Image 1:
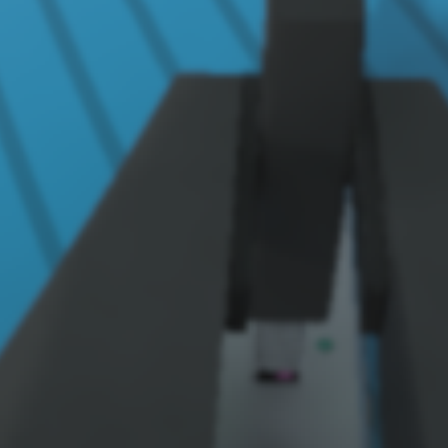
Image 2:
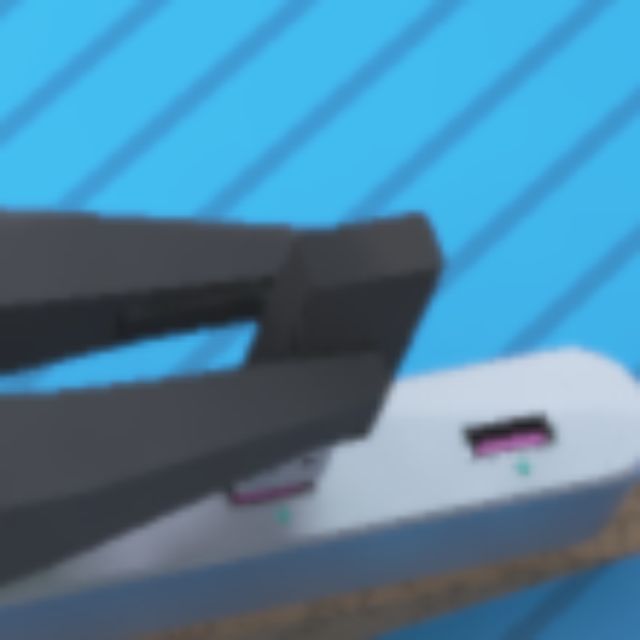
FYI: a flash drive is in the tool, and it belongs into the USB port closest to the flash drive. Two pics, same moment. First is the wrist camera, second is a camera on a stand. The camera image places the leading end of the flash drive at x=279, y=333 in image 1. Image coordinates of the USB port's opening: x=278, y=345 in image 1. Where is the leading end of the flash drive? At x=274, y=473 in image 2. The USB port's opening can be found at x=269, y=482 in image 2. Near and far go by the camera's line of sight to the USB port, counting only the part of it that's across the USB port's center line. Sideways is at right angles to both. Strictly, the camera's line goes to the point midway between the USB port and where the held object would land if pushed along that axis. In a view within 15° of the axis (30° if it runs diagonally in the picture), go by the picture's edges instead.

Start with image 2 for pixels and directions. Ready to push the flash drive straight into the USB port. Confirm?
Yes. It's lined up and straight, so push it straight in.
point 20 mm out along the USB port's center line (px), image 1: x=291, y=233
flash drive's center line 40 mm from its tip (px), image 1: x=307, y=75
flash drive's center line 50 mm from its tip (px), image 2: x=366, y=261
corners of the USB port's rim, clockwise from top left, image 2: x=220, y=475, x=307, y=458, x=319, y=489, x=232, y=506
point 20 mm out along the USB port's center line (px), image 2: x=304, y=401
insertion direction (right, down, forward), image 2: [-0.20, 0.47, 0.86]
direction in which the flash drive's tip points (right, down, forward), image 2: [-0.20, 0.47, 0.86]
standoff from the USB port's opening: 2.3 mm
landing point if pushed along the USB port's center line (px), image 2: x=270, y=482
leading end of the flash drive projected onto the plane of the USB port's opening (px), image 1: x=278, y=344
